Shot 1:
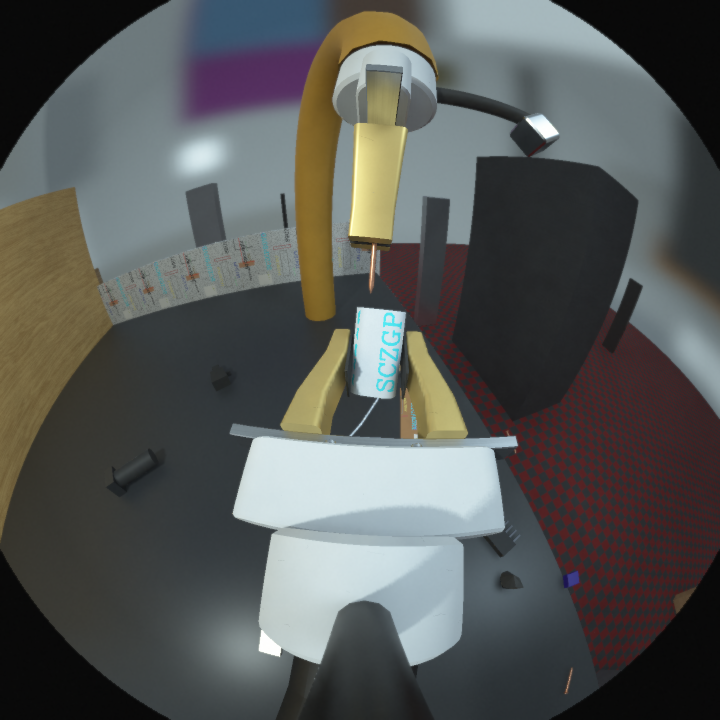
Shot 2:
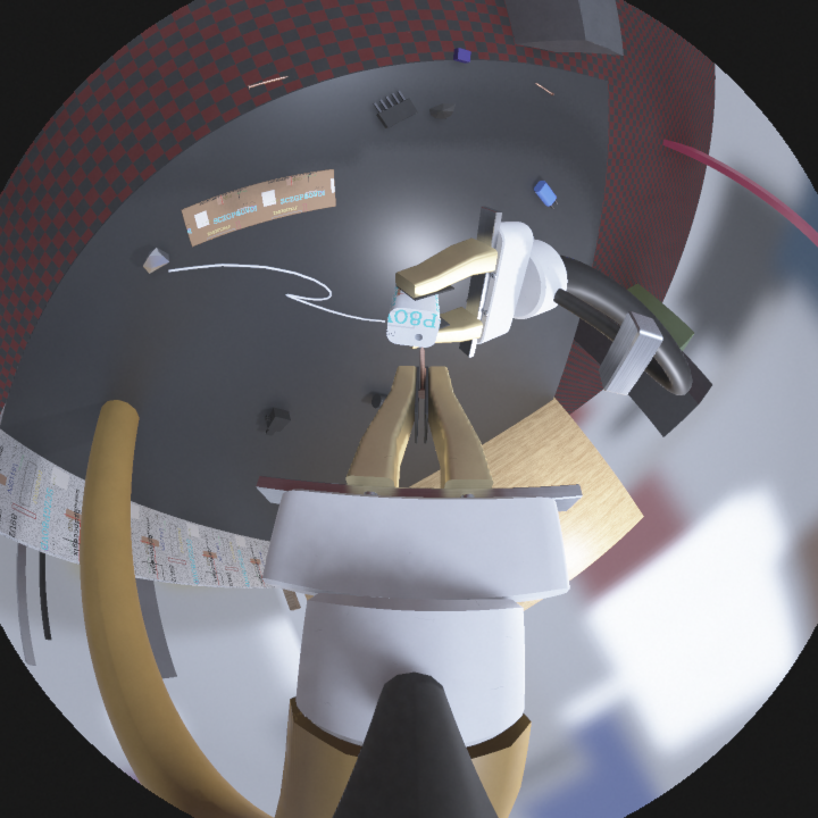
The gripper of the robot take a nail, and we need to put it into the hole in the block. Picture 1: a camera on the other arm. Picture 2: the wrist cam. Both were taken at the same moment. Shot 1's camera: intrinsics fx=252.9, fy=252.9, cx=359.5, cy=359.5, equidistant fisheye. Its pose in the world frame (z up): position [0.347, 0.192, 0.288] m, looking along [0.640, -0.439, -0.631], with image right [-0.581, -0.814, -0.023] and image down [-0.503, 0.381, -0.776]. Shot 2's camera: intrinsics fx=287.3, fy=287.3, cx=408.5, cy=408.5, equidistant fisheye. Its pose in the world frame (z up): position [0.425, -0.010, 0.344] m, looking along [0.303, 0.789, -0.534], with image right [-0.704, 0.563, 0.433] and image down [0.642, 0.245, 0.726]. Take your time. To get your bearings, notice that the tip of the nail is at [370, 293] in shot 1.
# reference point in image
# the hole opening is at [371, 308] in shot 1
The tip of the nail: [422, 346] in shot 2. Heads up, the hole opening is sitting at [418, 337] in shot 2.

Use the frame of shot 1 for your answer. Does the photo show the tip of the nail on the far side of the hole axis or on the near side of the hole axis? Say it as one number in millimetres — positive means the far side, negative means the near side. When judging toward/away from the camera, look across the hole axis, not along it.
-2.3

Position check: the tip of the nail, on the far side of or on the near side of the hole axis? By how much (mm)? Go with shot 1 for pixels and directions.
Near side, 2.3 mm

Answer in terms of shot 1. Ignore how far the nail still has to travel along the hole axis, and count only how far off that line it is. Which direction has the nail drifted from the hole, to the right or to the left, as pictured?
It has drifted to the left.

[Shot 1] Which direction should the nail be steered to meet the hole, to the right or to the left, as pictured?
It should be steered to the right.

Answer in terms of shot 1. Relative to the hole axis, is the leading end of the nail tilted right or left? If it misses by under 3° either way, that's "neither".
neither
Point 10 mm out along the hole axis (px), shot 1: [373, 290]
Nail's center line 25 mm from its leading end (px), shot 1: [374, 248]
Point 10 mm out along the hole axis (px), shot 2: [418, 346]
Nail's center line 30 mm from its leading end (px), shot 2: [422, 382]
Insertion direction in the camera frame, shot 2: [0.04, -0.75, 0.66]
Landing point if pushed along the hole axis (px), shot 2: [422, 338]
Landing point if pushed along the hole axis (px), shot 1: [369, 308]
